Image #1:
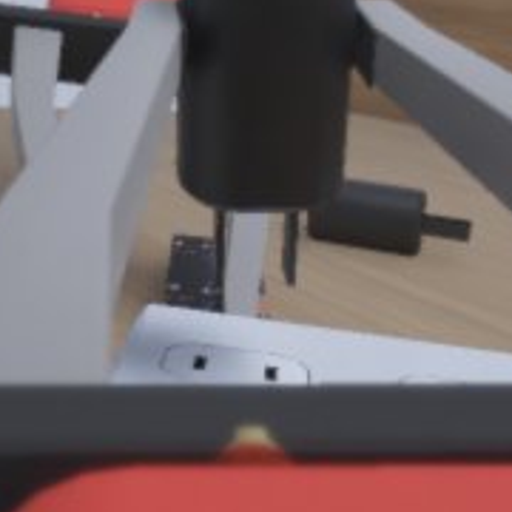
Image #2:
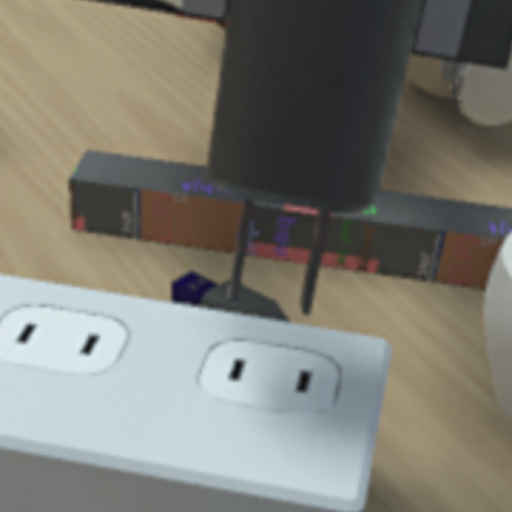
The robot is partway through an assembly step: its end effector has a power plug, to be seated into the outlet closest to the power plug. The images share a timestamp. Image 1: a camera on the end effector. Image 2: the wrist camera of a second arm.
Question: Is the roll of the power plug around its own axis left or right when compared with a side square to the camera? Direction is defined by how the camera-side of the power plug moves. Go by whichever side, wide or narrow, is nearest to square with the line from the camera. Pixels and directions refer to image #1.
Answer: Right
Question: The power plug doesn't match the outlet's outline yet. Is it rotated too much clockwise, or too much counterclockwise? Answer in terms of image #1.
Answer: It's rotated too much counterclockwise.
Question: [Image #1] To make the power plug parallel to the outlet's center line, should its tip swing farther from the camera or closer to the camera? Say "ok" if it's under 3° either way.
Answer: Closer
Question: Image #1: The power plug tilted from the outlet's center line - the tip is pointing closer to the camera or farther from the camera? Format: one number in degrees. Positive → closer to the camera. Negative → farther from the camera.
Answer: -16
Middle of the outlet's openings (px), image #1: (235, 368)
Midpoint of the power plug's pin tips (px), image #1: (252, 277)
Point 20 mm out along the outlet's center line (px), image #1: (246, 257)
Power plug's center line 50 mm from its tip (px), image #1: (265, 10)
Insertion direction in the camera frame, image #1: [-0.09, 1.00, 0.04]
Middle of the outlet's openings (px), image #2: (270, 375)
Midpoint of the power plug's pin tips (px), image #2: (268, 305)
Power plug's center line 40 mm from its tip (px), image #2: (315, 48)
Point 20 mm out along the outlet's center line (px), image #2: (281, 279)
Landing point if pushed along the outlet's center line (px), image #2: (260, 380)
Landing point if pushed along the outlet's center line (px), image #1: (244, 365)
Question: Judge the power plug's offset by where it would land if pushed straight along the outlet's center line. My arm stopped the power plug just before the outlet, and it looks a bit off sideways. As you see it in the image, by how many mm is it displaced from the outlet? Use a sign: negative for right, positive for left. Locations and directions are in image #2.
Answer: +1.7 mm
